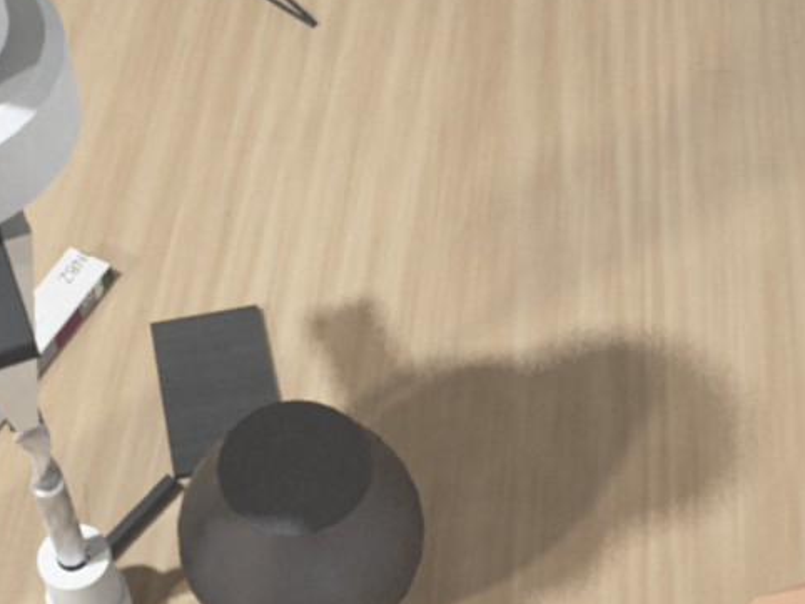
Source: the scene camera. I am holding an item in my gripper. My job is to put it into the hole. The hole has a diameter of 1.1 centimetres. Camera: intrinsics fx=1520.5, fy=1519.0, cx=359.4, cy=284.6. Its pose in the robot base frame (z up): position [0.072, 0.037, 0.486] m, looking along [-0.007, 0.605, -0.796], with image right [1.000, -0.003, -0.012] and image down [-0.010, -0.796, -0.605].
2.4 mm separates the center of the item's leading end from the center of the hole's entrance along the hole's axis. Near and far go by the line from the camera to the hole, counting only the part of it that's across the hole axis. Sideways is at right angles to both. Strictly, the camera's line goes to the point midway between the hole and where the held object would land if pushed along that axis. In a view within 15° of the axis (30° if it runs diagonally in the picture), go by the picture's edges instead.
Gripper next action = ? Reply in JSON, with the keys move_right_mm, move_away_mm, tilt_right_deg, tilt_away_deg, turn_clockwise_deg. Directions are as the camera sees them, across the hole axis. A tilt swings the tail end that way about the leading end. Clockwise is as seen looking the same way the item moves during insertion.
{"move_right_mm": 0.0, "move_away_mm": 0.0, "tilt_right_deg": 0, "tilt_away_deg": 0, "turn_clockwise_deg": 0}
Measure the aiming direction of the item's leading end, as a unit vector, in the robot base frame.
[0.00, -0.01, -1.00]
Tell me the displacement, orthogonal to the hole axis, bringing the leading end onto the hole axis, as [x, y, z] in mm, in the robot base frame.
[0.0, 0.0, 0.0]
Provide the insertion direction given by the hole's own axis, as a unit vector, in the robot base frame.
[0.00, 0.00, -1.00]
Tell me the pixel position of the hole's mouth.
(73, 556)
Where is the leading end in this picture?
(72, 553)
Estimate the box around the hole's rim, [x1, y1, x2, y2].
[56, 540, 91, 572]
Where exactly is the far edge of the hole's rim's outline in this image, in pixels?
(68, 542)
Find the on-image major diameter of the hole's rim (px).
36 px
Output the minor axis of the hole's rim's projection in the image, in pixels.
30 px
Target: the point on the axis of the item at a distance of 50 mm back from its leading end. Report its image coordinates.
(44, 472)
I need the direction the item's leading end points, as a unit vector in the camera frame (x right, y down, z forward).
[0.01, 0.61, 0.79]
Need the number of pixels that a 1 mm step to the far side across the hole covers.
2.8
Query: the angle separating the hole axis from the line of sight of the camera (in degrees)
29°
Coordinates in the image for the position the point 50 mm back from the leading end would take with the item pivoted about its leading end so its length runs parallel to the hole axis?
(44, 473)
